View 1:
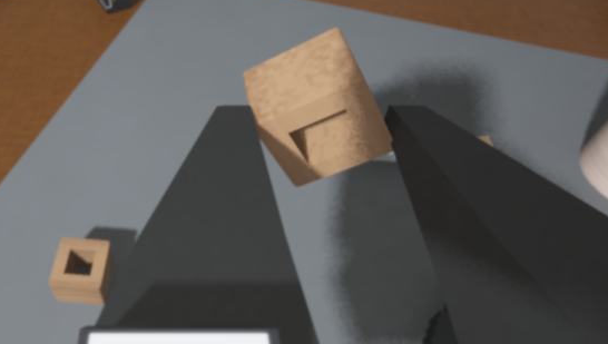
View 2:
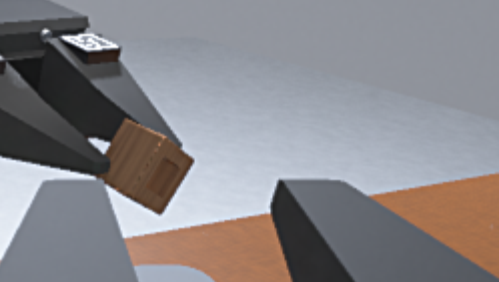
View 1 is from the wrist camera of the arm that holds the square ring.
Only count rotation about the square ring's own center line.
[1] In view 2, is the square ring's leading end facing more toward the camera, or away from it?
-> Toward

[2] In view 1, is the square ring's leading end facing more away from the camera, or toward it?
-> Away

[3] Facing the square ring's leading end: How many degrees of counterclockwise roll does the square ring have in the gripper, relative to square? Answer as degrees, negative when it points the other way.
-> -32

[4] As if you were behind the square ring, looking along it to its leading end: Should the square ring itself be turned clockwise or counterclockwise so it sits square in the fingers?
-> Clockwise

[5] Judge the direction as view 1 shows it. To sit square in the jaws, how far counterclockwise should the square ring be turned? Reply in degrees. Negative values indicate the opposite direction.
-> -32
